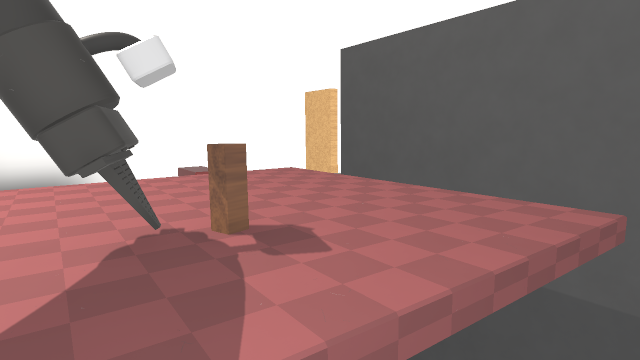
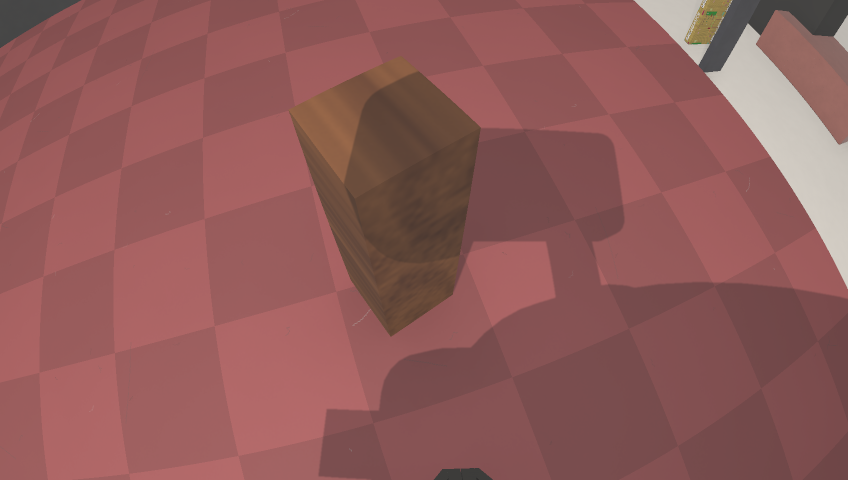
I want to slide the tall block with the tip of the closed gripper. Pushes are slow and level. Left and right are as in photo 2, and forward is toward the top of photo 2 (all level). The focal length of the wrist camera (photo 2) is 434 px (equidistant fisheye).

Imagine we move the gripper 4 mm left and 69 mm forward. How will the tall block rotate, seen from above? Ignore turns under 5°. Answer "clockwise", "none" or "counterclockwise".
counterclockwise
